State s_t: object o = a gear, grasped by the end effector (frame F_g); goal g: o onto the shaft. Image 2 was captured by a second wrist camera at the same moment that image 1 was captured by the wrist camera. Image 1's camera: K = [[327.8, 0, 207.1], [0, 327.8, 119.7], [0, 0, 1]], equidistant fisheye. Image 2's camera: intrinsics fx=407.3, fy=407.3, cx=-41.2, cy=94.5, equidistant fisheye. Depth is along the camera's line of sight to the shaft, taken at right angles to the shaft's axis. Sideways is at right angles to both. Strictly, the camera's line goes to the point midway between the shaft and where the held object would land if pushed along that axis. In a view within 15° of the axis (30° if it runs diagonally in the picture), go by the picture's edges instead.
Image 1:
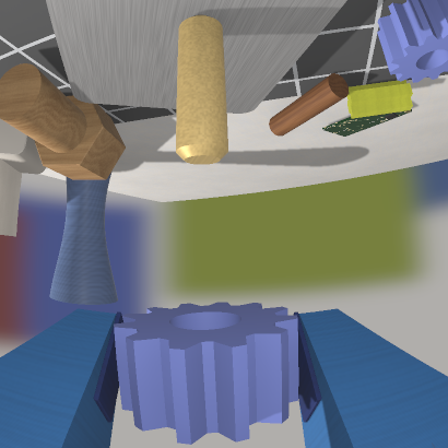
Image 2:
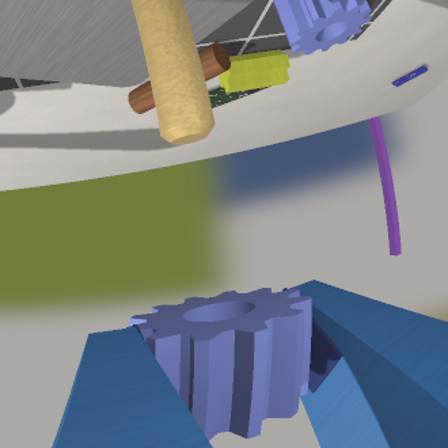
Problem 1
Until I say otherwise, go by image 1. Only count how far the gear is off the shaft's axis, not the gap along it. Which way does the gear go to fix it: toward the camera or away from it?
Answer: Away from the camera, 4.1 mm.
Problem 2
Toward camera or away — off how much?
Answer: 4.1 mm toward the camera.
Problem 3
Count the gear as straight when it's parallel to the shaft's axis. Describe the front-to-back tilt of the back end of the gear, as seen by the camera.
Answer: Leaning away from the camera
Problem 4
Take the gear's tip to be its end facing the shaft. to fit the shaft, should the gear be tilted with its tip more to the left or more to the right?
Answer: right
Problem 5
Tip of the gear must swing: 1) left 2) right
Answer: 2
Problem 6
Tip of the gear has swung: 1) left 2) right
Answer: 1
